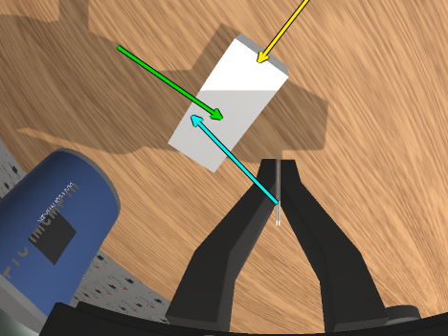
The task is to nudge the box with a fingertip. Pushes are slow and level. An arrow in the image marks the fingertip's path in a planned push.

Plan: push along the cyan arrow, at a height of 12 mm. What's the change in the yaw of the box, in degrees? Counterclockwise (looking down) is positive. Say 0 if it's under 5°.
-50
